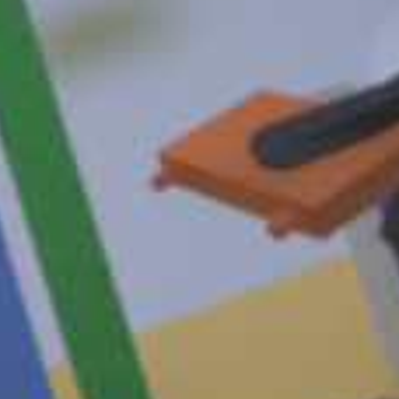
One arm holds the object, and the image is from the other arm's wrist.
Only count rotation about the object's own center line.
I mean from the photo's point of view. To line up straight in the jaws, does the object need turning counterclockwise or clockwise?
Clockwise

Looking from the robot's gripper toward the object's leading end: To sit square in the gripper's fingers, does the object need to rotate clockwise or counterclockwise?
Counterclockwise

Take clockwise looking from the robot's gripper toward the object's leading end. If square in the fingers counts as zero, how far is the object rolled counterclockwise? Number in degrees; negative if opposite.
-23.6
